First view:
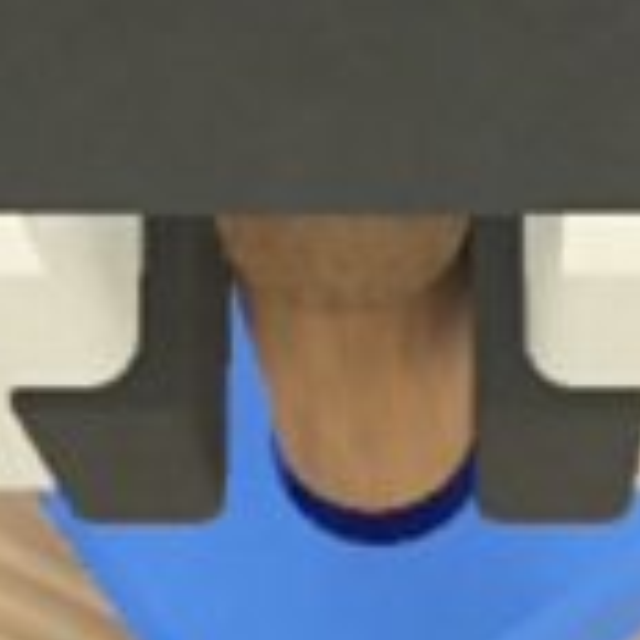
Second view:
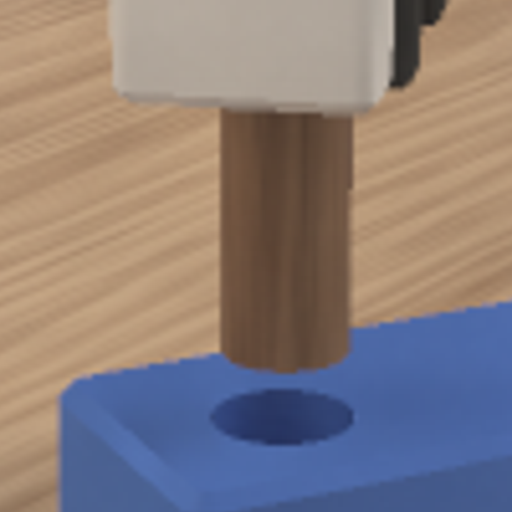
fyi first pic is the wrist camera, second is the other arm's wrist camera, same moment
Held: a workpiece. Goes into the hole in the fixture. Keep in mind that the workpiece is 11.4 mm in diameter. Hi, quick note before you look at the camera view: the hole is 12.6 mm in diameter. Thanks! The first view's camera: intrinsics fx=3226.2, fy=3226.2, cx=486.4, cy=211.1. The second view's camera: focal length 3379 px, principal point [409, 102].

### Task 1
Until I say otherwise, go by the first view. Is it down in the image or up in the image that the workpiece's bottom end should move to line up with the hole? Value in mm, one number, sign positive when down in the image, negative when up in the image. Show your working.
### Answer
Bottom at [374, 408], hole at [380, 437]
Gap along the axis ≈ 6.4 mm
Pushed straight in, it lands at [377, 435]
Its miss has a component of 2.7 px up in the image
Scale that way ≈ 17.07 px/mm
Offset = 2.7 / 17.07 = 0.2 mm
Final answer: 0.2
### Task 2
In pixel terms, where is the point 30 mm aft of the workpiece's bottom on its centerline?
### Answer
[352, 255]
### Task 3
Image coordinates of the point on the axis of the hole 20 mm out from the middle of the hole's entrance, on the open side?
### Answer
[368, 348]
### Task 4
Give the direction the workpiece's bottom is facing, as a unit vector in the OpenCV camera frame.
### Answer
[0.00, 0.30, 0.96]
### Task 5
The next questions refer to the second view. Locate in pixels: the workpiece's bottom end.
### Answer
[285, 348]
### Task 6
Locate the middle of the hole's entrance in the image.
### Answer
[282, 416]
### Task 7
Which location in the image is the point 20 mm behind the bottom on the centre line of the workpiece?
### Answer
[286, 130]
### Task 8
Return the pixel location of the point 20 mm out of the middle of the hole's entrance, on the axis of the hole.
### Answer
[283, 201]
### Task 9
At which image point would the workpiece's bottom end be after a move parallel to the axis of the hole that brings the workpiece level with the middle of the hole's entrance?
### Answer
[284, 416]
